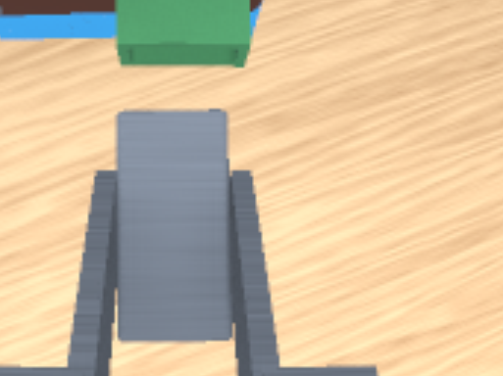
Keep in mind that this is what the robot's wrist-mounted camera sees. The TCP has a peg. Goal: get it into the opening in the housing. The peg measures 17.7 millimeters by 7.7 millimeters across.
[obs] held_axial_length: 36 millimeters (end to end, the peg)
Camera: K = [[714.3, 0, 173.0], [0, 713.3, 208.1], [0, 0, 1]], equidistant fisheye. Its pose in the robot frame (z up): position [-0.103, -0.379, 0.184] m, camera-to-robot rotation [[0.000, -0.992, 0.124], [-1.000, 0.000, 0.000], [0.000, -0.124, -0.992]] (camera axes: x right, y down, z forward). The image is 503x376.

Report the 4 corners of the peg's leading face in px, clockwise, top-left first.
[118, 110], [224, 109], [221, 119], [121, 120]

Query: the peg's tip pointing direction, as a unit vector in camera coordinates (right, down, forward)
[-0.02, -0.99, 0.10]

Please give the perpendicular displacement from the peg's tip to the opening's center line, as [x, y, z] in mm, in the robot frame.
[0.0, -1.9, -1.5]

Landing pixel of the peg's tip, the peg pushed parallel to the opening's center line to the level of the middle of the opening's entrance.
[171, 52]

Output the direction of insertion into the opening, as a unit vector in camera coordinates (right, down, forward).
[0.00, -0.99, 0.12]

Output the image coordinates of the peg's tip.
[171, 114]

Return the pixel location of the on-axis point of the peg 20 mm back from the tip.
[173, 238]

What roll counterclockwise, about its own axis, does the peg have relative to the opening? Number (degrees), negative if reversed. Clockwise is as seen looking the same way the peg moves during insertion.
0

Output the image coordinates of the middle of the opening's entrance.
[183, 55]

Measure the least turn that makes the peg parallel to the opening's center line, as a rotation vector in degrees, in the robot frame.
[0, 1, -1]

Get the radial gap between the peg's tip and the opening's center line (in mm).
2.4
